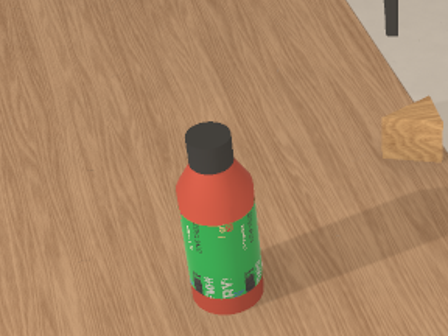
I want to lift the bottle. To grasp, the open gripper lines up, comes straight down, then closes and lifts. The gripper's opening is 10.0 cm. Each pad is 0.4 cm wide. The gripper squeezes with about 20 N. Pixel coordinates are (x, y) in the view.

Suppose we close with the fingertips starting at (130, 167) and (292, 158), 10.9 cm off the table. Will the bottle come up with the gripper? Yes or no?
Yes
